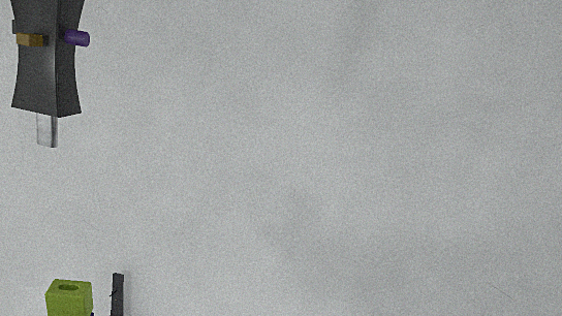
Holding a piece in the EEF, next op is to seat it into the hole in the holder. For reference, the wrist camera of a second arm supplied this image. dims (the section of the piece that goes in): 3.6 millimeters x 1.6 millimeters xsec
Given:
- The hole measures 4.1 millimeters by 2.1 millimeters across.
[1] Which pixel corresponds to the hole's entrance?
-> (68, 287)
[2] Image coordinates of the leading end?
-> (47, 145)
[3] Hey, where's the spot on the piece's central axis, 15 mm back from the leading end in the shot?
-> (47, 42)
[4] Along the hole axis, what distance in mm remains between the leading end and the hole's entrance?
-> 28.9 mm
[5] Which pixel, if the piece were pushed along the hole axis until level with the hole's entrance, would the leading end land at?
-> (64, 292)
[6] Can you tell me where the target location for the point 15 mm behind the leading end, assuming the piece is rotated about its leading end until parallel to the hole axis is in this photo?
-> (34, 41)
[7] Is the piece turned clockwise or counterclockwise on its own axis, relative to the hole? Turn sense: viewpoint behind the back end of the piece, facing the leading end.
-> clockwise
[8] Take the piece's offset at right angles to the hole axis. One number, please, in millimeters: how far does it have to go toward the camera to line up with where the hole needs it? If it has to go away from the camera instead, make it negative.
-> -2.0 mm
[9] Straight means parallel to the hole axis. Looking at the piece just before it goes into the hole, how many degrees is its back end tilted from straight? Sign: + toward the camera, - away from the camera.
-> -2°
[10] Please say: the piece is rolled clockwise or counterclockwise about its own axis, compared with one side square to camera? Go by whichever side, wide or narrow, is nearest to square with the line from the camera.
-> clockwise
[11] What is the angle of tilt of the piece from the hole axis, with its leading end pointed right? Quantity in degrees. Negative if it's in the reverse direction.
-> -7
